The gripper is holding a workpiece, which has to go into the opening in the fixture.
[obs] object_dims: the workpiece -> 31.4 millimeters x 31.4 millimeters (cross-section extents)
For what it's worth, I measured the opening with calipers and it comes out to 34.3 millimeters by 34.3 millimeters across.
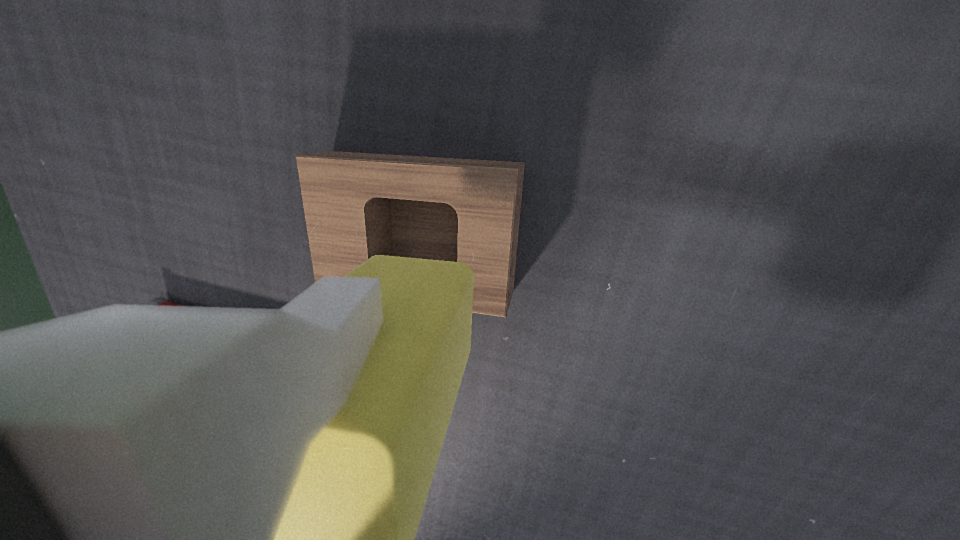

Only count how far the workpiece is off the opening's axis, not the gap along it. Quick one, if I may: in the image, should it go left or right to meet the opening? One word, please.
left

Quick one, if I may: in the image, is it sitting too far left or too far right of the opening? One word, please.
right

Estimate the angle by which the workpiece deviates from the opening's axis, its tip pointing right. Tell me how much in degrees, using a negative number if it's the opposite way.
-4

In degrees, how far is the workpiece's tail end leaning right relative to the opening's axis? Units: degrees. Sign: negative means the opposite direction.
4

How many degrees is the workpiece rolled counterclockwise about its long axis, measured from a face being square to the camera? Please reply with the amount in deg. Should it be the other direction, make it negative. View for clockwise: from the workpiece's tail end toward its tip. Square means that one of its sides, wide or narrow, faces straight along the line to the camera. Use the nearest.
31

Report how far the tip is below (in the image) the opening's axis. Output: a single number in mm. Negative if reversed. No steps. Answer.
10.1

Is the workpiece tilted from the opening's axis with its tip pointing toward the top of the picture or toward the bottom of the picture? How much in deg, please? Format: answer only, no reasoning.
Down, 2°

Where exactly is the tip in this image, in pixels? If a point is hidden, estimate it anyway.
(420, 308)

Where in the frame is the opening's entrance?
(410, 248)

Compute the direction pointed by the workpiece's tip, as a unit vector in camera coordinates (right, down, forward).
[0.15, -0.34, 0.93]

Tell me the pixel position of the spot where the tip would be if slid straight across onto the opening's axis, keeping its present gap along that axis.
(379, 273)

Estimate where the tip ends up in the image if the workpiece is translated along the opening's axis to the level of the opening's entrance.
(444, 277)
